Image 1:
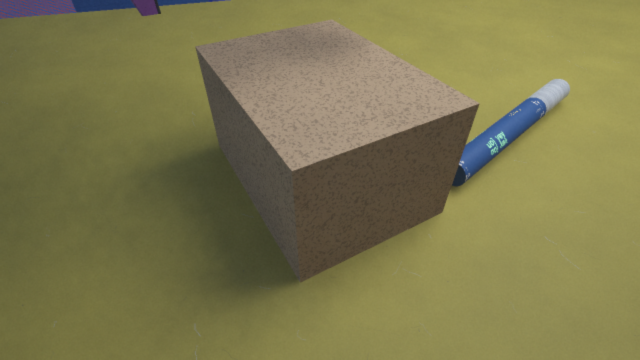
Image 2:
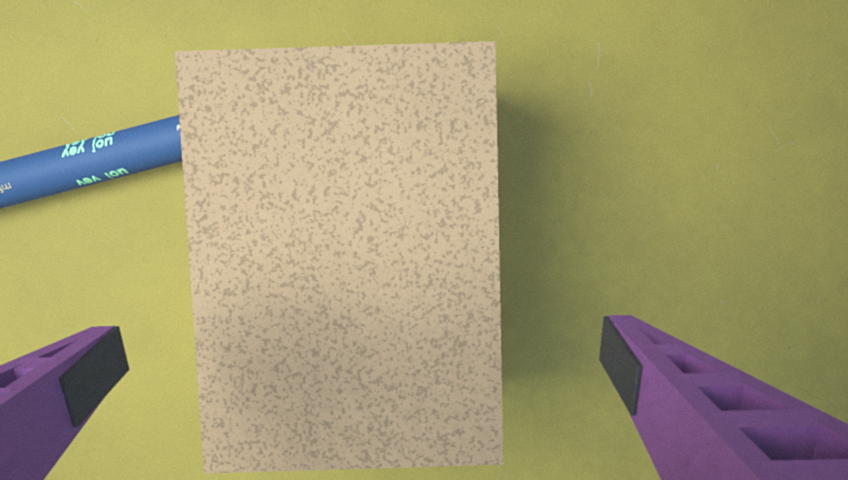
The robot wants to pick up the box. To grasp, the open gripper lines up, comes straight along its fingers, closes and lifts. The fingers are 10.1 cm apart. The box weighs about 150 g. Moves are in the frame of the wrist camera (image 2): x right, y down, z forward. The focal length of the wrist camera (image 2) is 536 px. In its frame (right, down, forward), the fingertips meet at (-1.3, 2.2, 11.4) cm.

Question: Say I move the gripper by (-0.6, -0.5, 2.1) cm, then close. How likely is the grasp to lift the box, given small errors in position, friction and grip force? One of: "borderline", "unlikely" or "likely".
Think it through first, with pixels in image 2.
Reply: Open fingertips: (148, 313) and (550, 304)
Their height above the table: 7.3 cm
Way in: clear.
Between the pads: nothing. They close 0.8 cm short of it.
Answer: unlikely

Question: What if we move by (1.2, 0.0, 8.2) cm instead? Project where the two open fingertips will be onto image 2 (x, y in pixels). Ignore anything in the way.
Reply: (281, 302) and (558, 296)

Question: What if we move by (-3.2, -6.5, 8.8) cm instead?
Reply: (171, 128) and (438, 122)

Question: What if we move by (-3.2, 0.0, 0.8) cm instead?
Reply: (4, 342) and (450, 333)
